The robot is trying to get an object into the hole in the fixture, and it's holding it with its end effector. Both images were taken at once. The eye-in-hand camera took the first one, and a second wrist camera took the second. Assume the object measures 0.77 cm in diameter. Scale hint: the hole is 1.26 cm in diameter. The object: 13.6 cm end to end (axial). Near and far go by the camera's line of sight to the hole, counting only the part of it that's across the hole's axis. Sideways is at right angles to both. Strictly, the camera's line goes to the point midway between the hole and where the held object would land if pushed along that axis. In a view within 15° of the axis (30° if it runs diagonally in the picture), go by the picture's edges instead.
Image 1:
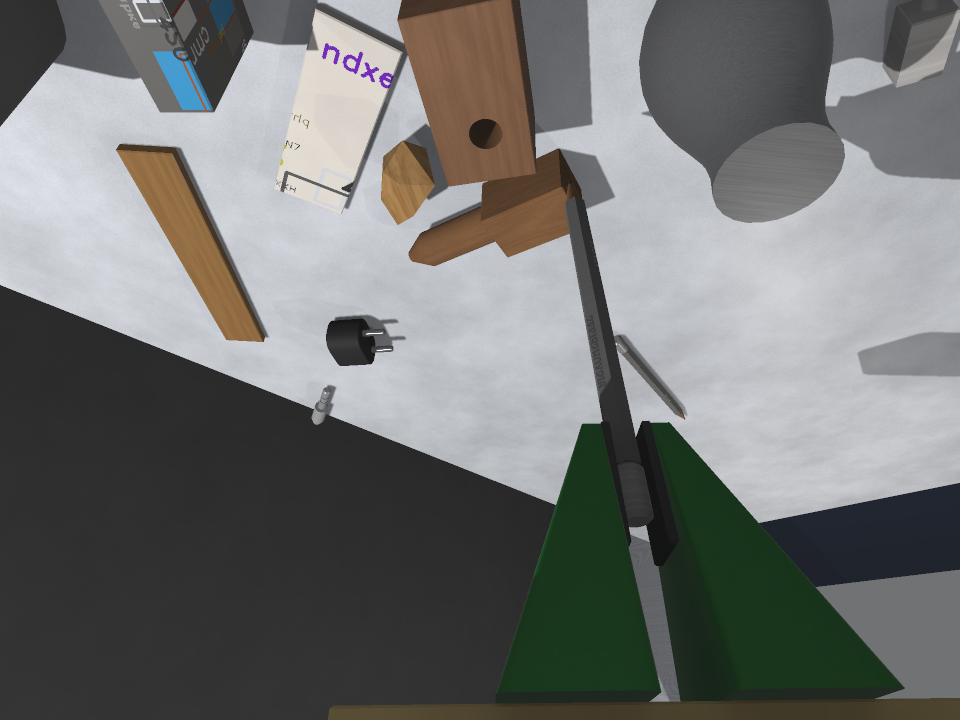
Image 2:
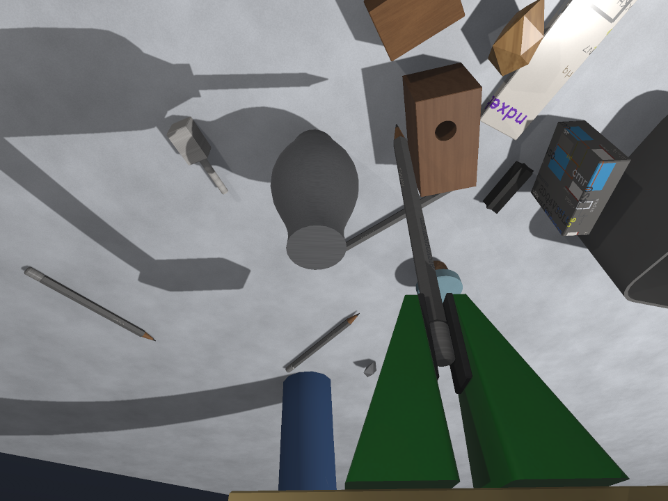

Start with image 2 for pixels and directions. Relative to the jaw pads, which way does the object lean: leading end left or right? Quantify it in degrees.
0°

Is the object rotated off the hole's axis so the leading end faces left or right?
Right

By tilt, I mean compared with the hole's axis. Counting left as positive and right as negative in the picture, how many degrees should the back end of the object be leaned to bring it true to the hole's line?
-5°

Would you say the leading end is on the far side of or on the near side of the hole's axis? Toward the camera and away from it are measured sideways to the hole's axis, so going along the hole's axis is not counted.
Near side

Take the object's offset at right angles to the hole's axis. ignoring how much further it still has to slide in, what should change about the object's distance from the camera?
make it farther

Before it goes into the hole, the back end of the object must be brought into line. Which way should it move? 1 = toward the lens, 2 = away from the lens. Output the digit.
1

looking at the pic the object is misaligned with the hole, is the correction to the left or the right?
to the right
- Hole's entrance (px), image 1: (485, 134)
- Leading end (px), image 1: (569, 179)
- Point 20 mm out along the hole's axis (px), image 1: (484, 168)
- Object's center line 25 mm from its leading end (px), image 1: (577, 219)
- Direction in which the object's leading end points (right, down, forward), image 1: [-0.01, -0.77, 0.63]
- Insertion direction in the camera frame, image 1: [0.03, -0.84, 0.54]
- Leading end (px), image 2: (396, 124)
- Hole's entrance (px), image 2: (445, 131)
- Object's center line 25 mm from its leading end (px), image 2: (401, 152)
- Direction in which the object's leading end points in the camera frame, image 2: [-0.01, -0.77, 0.63]
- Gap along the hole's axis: 11.9 mm
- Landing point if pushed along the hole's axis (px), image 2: (393, 115)
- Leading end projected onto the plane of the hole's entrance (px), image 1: (568, 159)

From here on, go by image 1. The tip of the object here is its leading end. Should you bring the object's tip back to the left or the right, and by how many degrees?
The right, 3°

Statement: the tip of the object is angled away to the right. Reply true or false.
false

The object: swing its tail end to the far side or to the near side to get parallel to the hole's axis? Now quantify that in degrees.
6° to the far side

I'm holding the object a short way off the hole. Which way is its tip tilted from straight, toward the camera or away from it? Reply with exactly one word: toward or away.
away
